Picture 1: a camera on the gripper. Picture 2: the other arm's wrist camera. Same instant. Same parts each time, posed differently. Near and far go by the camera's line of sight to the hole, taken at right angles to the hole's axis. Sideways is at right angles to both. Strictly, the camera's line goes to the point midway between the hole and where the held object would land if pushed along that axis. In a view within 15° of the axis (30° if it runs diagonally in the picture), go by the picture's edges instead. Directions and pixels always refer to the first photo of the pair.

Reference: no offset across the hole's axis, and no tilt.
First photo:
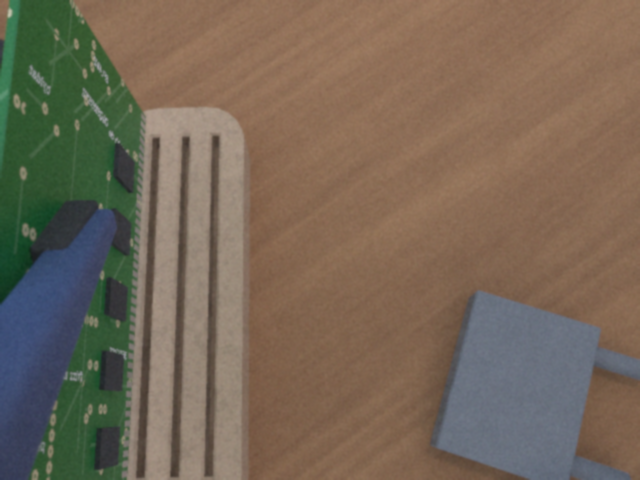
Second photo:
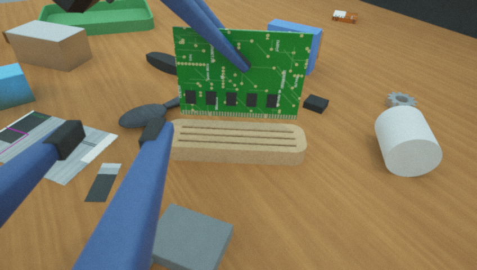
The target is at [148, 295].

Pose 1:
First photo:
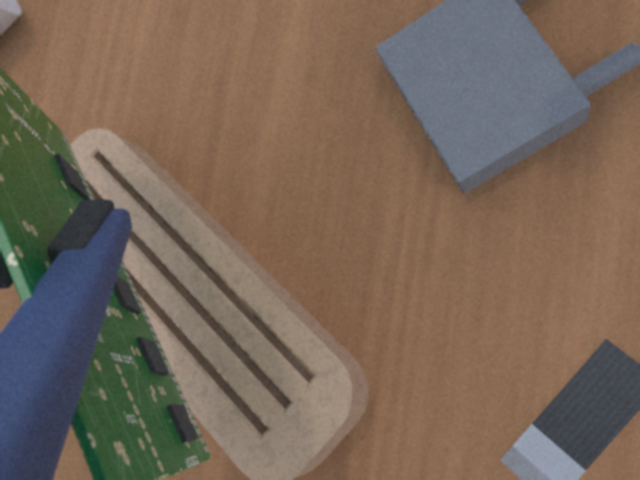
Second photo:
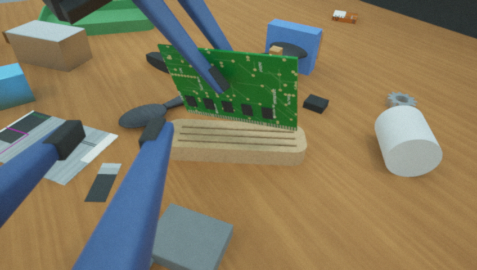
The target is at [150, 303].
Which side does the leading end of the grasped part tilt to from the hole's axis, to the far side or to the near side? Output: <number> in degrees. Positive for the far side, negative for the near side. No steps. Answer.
18
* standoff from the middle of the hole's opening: 10.1 mm

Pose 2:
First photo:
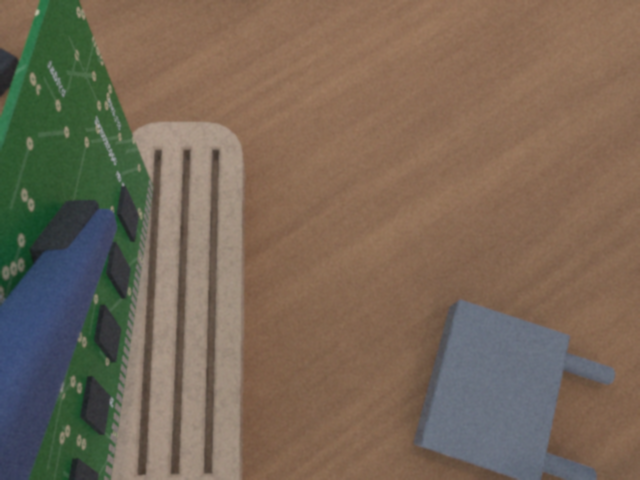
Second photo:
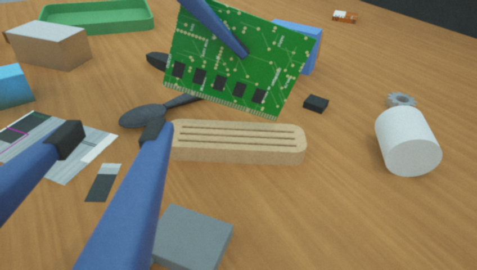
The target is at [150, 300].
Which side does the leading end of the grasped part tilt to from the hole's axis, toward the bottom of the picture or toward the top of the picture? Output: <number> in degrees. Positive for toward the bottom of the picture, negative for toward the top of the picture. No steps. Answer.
17
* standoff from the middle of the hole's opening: 21.8 mm

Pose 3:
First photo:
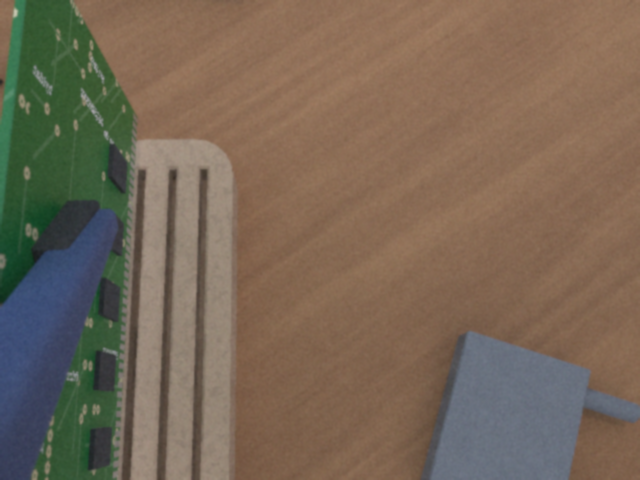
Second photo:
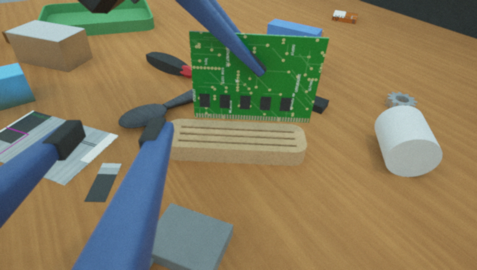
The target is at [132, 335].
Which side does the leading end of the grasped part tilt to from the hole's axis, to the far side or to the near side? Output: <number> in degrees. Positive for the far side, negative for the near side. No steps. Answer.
0
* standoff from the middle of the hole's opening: 9.5 mm
